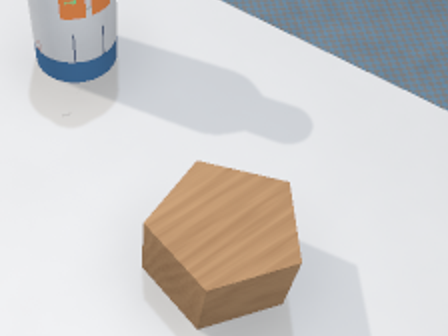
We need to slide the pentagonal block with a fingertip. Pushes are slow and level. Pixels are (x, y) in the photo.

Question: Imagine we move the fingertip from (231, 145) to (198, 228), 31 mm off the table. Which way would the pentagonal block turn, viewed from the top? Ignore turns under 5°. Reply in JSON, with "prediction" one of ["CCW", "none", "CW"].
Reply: {"prediction": "CCW"}
